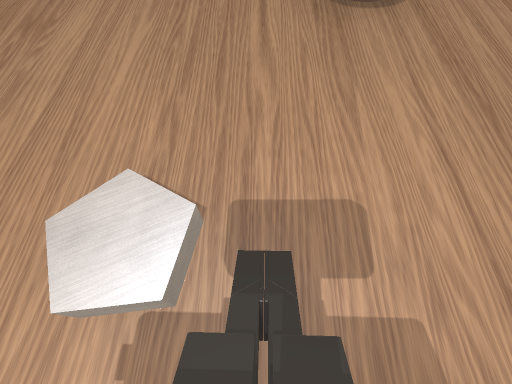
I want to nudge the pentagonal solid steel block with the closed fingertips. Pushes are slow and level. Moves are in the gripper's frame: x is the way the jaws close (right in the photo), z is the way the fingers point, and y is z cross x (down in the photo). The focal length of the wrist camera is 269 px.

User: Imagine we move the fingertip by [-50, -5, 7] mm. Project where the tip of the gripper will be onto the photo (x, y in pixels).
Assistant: [163, 249]

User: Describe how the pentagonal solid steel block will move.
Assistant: It slides along with almost no turn.

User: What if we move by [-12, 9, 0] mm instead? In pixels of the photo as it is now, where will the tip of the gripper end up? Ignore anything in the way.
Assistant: [239, 282]

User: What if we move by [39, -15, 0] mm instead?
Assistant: [349, 243]
